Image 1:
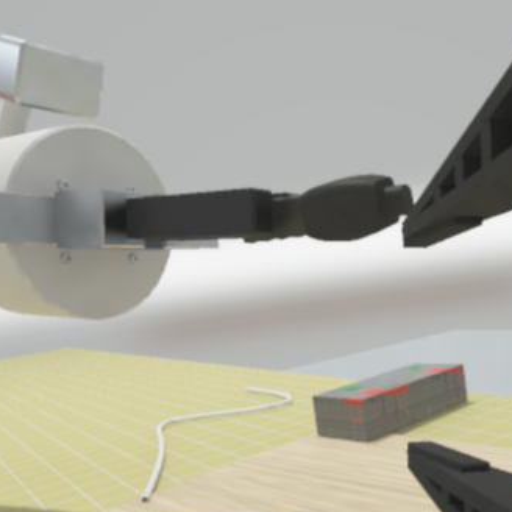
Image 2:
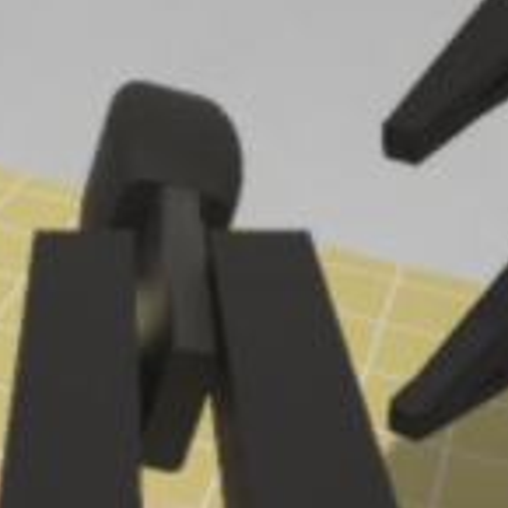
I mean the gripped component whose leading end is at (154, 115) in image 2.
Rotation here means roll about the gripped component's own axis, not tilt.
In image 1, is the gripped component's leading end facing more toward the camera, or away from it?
toward

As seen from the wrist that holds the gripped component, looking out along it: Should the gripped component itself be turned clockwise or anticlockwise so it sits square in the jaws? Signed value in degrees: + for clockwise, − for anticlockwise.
-16

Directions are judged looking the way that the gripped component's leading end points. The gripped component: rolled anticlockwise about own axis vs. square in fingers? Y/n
no
